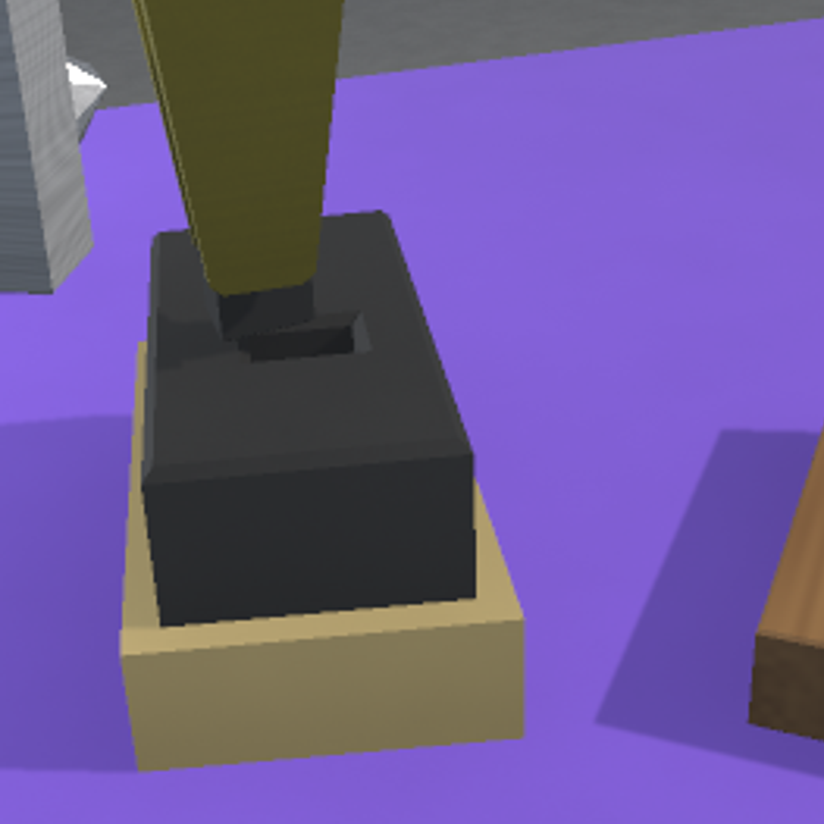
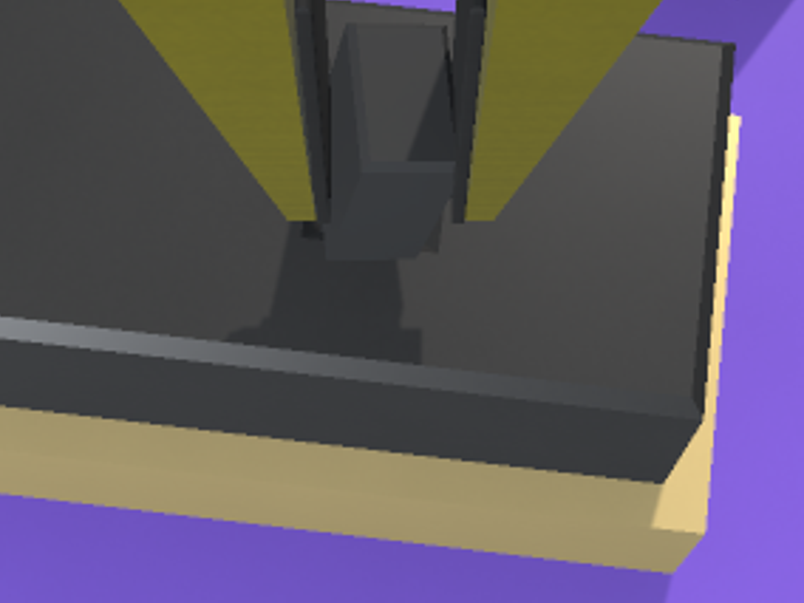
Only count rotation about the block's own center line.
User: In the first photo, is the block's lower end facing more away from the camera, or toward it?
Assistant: away

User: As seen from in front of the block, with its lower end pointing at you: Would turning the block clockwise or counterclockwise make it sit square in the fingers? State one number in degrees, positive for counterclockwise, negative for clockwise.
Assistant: +5.9

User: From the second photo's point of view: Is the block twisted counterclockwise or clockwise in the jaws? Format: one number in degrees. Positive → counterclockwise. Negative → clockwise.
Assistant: +5.9
